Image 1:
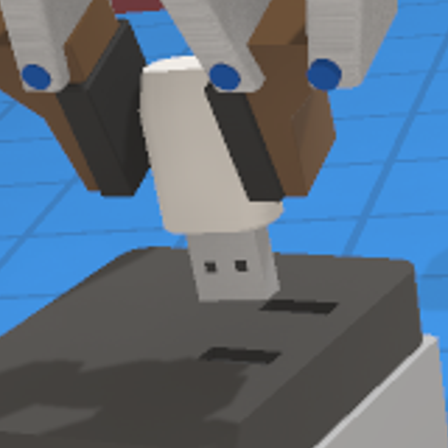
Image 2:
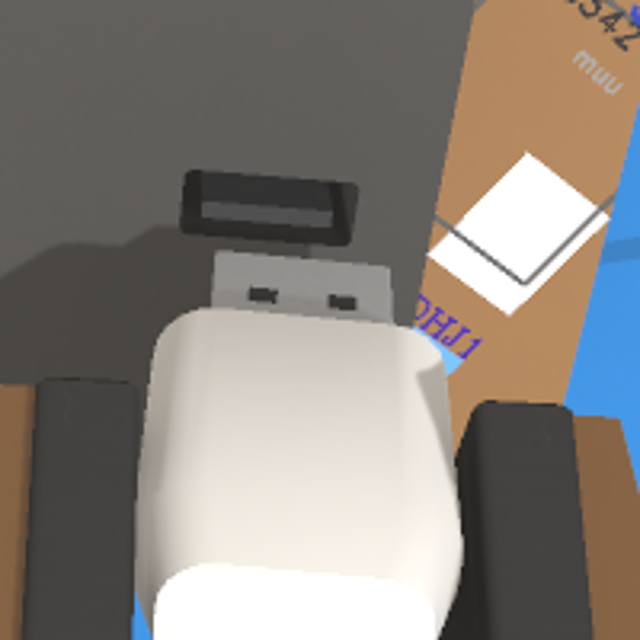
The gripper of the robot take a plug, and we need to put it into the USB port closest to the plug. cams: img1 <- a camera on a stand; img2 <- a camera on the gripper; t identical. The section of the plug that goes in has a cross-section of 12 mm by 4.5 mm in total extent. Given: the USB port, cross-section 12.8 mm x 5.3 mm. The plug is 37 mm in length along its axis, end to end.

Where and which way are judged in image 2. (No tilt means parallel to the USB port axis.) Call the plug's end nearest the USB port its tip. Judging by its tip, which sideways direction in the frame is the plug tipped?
Right
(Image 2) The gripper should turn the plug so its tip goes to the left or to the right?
So the tip goes to the left.
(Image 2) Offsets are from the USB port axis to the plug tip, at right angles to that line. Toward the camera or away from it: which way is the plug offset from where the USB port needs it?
Away
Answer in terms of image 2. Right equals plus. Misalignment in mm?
2 mm
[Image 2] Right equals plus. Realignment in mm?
-2 mm
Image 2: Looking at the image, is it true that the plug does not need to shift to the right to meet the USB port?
Yes
